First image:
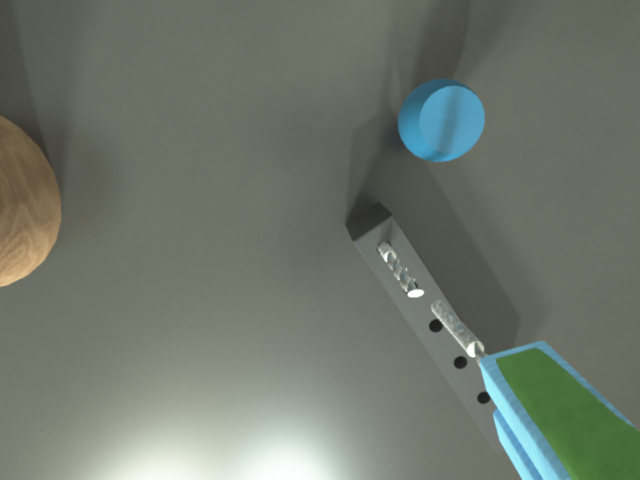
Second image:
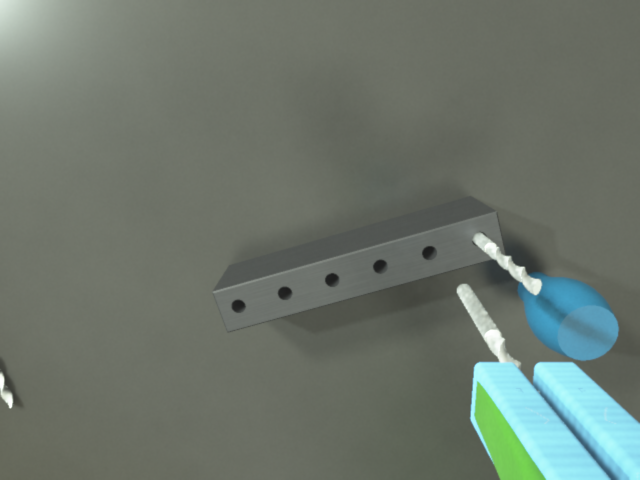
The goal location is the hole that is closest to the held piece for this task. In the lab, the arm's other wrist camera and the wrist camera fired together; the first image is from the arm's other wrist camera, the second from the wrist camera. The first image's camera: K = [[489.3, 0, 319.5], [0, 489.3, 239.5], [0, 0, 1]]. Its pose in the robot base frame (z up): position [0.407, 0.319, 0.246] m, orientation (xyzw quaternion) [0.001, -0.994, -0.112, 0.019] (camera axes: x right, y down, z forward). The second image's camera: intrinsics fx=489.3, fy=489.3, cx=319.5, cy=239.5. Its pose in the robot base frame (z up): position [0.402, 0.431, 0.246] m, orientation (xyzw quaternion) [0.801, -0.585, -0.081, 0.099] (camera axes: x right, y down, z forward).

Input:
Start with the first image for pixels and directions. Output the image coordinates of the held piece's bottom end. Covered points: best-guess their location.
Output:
(437, 306)

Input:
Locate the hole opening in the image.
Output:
(410, 287)

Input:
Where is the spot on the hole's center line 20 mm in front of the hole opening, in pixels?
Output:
(423, 306)

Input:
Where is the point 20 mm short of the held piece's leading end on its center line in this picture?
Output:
(460, 332)

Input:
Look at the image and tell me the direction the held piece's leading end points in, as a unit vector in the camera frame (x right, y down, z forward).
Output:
[-0.09, -0.23, 0.97]

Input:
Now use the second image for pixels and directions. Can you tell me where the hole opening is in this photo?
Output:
(429, 253)

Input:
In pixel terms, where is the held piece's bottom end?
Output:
(463, 289)

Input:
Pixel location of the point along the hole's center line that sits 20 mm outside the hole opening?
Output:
(441, 269)

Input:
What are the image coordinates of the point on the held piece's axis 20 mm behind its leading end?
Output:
(481, 318)

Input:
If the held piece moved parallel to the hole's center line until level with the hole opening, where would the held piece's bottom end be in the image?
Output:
(440, 259)

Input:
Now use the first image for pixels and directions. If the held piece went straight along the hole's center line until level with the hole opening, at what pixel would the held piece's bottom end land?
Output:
(414, 275)

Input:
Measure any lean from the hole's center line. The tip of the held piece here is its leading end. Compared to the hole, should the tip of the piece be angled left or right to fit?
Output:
Right.

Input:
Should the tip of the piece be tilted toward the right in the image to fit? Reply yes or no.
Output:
yes

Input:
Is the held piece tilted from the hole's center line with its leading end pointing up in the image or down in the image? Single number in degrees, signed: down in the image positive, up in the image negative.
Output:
0

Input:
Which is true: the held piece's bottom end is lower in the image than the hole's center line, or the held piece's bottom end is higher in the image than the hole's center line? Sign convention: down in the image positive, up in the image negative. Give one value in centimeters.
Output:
-0.5

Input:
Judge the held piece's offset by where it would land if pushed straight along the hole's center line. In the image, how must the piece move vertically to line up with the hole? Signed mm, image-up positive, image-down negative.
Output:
-5 mm

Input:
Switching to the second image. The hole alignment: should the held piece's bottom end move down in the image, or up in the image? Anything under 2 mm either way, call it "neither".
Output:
Up

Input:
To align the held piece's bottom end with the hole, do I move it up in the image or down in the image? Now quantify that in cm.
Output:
0.2 cm up
